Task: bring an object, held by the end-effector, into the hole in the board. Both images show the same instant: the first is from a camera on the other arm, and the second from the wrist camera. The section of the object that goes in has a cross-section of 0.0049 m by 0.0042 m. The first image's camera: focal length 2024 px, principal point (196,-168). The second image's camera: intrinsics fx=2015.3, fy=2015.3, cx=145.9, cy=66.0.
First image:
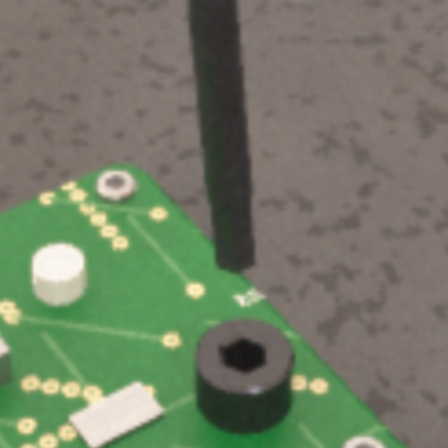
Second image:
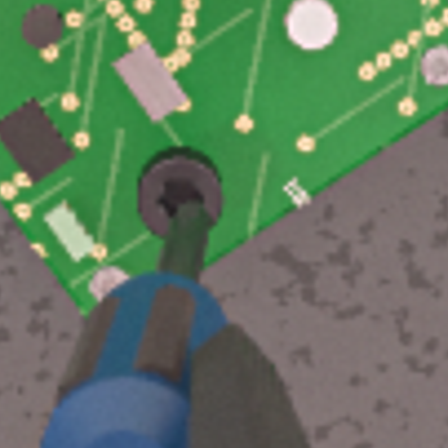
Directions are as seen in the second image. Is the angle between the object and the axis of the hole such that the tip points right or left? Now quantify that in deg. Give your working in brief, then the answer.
Tip at (191,219)
50 mm back along its center line: (163,326)
If it were straight, that would be at (196,361)
The difference has a component of 33.2 px left
At about 10.76 px/mm, that's 33.2 / 10.76 = 3.1 mm
Its rear end leans asin(3.1 / 50) = 4° that way, so its tip points right
So: Right, 4 deg
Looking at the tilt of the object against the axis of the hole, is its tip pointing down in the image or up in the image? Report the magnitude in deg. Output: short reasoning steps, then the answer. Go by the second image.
Tip at (191,219)
50 mm back along its center line: (163,326)
If it were straight, that would be at (196,361)
The difference has a component of 33.5 px up in the image
At about 10.28 px/mm, that's 33.5 / 10.28 = 3.3 mm
Its rear end leans asin(3.3 / 50) = 4° that way, so its tip points down in the image
So: Down, 4 deg
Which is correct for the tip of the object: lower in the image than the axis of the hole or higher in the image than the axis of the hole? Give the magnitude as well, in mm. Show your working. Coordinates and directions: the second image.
Tip at (191,219), hole at (179,201)
Gap along the axis ≈ 12.6 mm
Pushed straight in, it lands at (190,193)
Its miss has a component of 8.3 px up in the image
Scale that way ≈ 7.85 px/mm
Offset = 8.3 / 7.85 = 1.1 mm
So: Higher, 1.1 mm
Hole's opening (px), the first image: (244,352)
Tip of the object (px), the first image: (235,259)
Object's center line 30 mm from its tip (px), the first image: (216,48)
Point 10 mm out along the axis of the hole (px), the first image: (245,286)
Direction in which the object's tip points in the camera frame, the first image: [0.07, 0.81, 0.59]
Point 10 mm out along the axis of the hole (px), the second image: (180,222)
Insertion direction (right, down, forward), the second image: [0.01, -0.19, 0.98]
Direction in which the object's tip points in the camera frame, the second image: [0.07, -0.12, 0.99]
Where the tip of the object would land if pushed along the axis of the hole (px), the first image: (235,343)
